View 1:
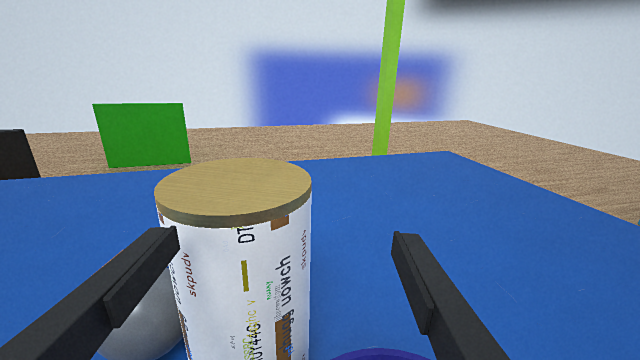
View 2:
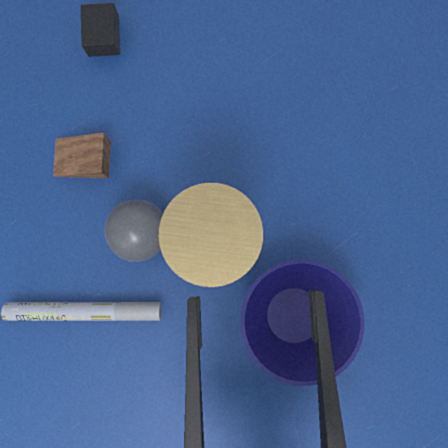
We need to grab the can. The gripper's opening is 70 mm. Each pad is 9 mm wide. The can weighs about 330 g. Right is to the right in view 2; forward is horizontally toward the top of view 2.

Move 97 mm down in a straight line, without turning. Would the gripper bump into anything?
Yes
